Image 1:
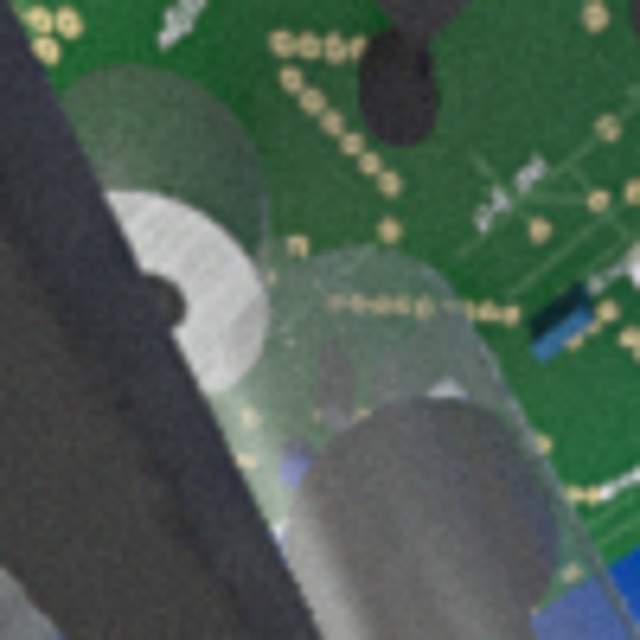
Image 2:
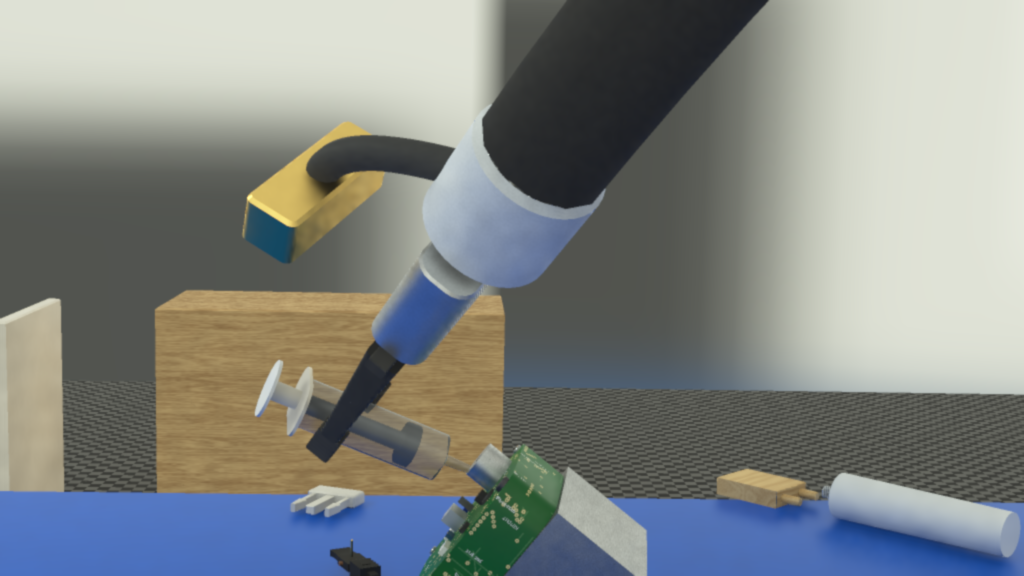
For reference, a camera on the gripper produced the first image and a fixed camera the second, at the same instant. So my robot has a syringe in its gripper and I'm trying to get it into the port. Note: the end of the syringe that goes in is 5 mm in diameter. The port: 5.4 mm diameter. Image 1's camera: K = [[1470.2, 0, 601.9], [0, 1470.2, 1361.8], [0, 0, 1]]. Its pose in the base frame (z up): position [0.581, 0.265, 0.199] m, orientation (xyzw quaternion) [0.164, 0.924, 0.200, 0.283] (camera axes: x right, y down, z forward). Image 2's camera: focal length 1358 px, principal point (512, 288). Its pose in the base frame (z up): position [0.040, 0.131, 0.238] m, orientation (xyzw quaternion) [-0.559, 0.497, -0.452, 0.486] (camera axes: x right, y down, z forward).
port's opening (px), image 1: (155, 302)
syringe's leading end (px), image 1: (277, 260)
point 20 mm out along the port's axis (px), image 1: (149, 496)
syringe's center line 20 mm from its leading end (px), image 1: (367, 436)
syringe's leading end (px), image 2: (468, 469)
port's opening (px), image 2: (478, 458)
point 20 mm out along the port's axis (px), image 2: (445, 432)
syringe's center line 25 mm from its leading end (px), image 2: (420, 449)
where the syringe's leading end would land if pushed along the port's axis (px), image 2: (470, 470)
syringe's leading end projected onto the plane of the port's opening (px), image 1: (277, 252)
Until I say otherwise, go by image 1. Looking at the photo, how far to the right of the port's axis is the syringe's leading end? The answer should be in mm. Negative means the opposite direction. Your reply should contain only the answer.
+10
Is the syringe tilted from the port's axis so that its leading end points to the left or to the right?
left
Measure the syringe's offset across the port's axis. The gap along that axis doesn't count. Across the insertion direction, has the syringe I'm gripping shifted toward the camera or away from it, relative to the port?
It has shifted toward the camera.
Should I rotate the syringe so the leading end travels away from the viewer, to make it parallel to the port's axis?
no
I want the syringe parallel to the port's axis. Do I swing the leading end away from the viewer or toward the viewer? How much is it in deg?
7 deg toward
